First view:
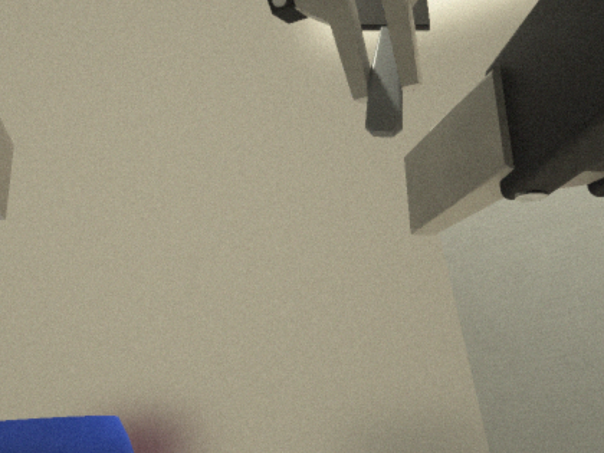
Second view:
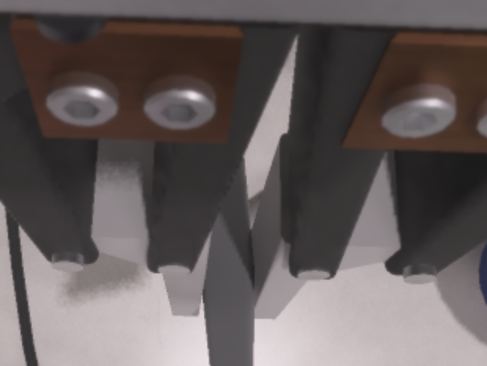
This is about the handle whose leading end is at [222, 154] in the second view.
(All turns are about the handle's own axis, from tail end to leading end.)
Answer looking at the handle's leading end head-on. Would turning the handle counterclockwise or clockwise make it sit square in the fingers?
Counterclockwise
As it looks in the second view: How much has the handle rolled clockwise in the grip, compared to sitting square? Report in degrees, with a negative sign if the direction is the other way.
-18
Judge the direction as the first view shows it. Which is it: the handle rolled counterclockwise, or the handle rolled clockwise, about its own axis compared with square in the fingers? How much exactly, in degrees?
Clockwise, 18 degrees
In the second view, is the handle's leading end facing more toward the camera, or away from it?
Away
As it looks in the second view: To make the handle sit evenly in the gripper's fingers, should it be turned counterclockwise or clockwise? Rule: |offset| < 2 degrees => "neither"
Clockwise
